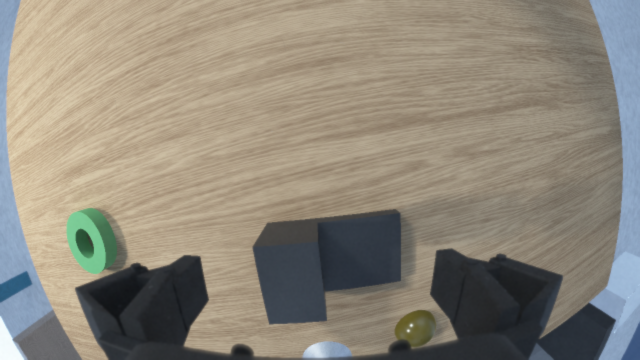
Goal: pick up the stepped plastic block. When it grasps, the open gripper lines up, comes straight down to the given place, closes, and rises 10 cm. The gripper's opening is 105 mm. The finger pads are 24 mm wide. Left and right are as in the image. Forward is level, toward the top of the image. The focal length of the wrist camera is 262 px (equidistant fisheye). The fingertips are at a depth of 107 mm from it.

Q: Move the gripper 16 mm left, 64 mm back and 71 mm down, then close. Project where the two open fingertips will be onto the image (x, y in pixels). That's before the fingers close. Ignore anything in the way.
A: (232, 306) and (365, 306)

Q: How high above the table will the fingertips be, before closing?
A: 25 mm

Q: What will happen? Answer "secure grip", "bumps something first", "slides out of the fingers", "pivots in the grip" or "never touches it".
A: secure grip

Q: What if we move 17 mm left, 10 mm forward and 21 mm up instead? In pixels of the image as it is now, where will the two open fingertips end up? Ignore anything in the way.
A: (145, 276) and (417, 280)

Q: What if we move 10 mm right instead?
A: (224, 281) and (451, 271)
